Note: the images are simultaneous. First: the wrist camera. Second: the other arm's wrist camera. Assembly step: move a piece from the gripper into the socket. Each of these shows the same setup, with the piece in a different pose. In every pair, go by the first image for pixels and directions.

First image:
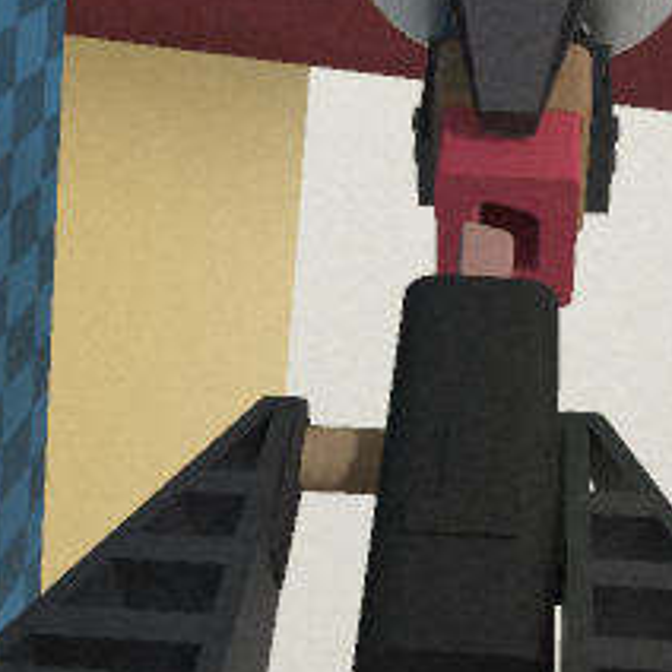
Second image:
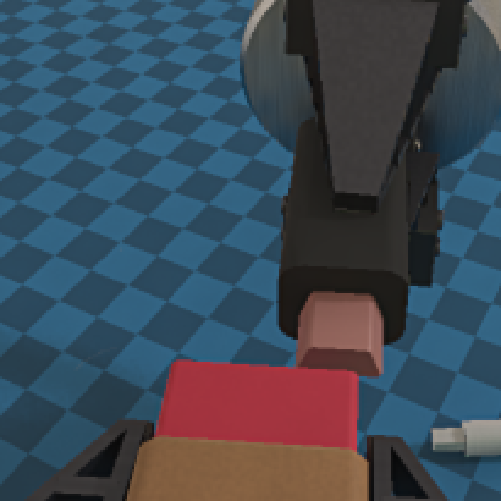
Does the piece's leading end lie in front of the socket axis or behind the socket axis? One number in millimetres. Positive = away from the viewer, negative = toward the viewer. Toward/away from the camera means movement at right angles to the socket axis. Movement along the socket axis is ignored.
-10
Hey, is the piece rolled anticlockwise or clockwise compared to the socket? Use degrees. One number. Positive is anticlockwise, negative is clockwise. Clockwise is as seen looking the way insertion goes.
0
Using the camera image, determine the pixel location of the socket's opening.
(505, 243)

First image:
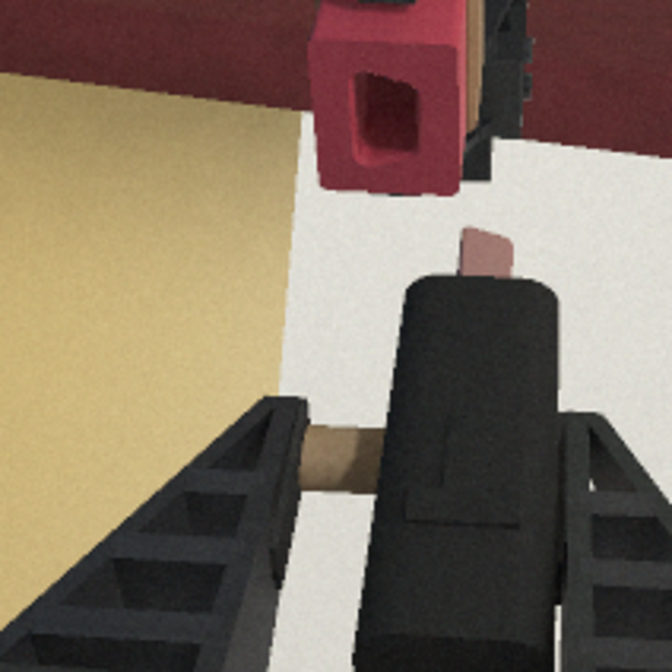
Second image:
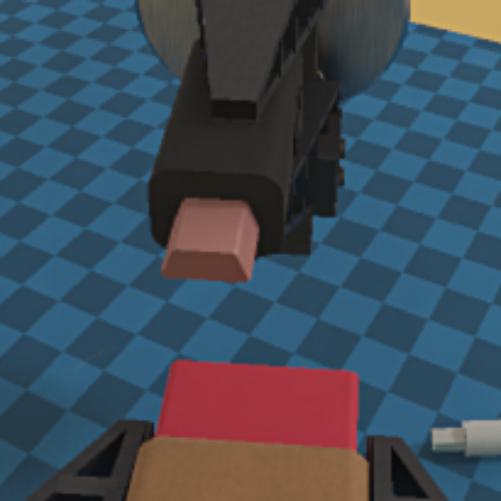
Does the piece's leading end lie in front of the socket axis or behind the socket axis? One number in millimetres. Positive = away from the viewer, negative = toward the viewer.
9
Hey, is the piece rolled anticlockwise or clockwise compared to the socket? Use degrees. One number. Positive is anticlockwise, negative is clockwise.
0
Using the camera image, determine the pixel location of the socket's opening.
(385, 120)

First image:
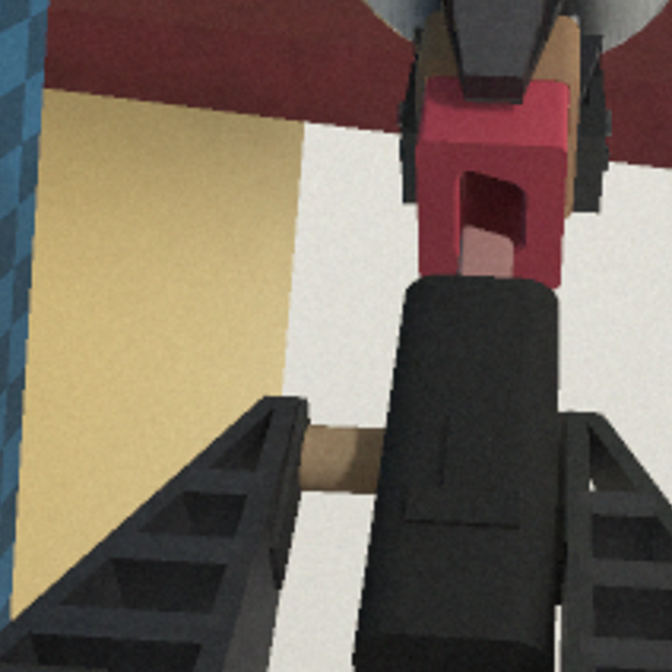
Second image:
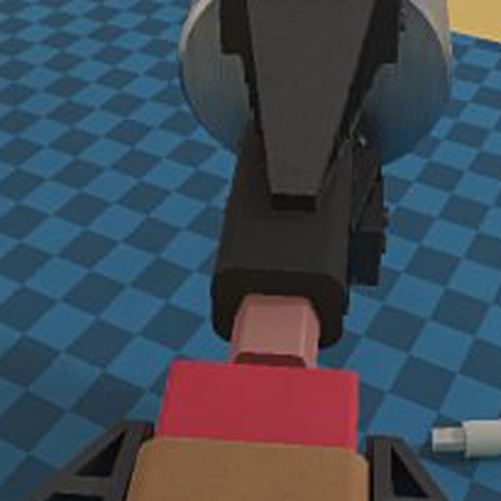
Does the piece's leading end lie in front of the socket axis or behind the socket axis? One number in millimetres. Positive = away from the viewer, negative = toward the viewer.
0
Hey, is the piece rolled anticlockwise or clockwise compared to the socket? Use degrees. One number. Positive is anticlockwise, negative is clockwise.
0
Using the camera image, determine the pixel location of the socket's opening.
(490, 218)
